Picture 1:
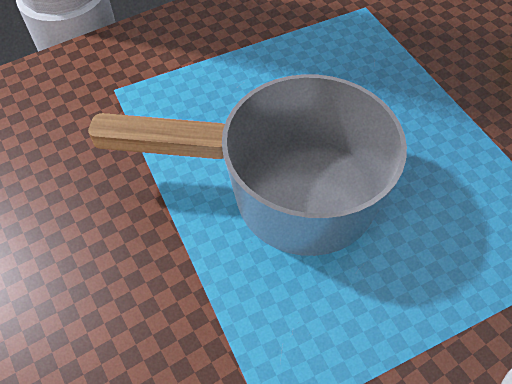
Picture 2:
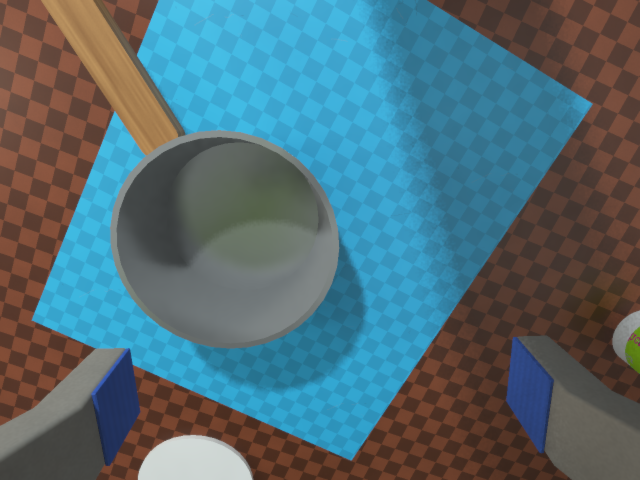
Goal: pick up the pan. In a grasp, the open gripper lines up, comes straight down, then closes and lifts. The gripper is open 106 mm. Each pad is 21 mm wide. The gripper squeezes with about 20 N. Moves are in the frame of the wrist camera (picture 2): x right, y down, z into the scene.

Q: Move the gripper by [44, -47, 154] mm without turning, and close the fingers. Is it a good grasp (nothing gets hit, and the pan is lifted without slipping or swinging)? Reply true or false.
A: true

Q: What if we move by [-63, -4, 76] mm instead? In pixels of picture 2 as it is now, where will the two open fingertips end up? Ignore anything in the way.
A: [63, 318] and [299, 311]

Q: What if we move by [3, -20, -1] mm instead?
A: [146, 309] and [523, 298]

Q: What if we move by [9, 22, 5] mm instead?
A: [172, 448] and [532, 437]
